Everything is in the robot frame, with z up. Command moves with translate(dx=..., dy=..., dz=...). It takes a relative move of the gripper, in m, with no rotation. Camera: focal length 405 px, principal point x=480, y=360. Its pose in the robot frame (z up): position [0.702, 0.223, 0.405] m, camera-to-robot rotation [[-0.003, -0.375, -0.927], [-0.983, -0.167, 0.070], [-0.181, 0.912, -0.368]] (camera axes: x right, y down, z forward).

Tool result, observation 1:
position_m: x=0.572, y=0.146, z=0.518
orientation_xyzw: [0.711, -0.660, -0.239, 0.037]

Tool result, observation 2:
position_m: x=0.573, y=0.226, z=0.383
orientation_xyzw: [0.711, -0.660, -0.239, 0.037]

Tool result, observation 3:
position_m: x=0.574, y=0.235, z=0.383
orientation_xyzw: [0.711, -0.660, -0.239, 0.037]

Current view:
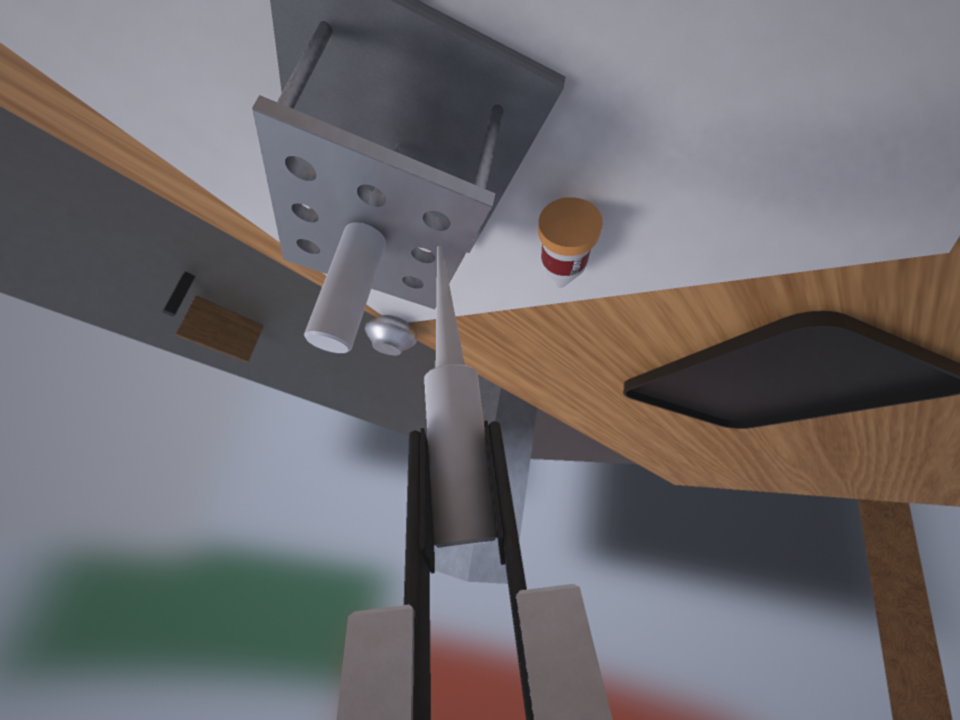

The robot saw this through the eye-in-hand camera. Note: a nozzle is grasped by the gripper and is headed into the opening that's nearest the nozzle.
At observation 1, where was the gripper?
x=0.572, y=0.146, z=0.518

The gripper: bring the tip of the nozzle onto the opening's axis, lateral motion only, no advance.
translate(dx=0.005, dy=0.003, dz=0.000)

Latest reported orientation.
[0.711, -0.660, -0.239, 0.037]
